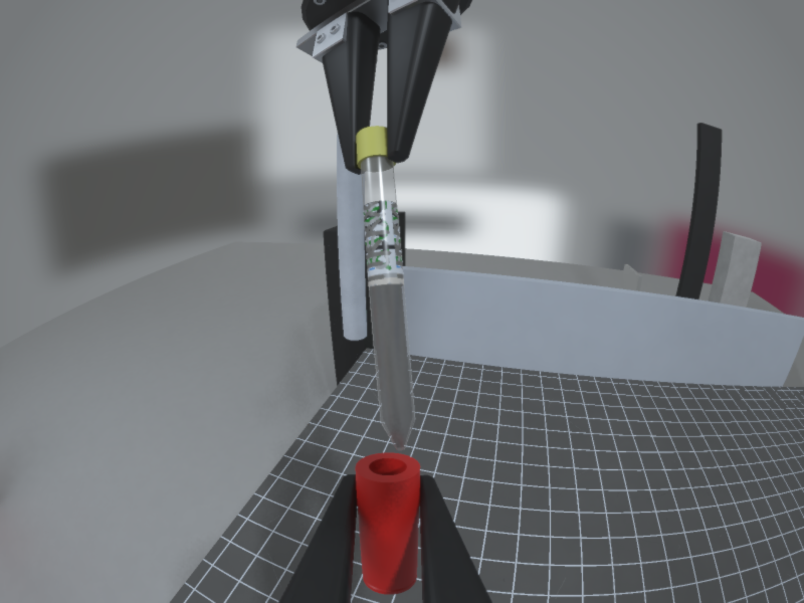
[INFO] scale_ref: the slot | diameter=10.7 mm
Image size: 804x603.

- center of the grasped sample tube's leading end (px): (400, 449)
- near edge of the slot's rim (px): (387, 475)
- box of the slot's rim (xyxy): [368, 458, 406, 475]
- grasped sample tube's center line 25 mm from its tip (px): (393, 365)
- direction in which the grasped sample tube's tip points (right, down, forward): [0.08, 0.99, -0.06]
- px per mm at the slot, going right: 3.6
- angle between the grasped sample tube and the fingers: 6°
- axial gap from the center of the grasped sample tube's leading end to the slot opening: 3.5 mm
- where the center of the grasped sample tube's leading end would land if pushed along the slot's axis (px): (400, 459)
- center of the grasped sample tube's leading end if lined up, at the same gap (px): (387, 455)
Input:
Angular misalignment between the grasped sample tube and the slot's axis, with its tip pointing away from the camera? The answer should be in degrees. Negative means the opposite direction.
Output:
-4
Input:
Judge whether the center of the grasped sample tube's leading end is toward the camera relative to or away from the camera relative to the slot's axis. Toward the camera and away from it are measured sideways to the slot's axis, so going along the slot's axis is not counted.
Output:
away
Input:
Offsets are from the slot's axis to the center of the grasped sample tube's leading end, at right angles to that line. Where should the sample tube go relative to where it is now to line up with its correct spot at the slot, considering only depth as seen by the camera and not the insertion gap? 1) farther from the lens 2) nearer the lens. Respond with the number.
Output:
2
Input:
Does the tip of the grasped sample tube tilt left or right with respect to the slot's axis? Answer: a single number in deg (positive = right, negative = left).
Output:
5
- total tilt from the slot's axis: 6°
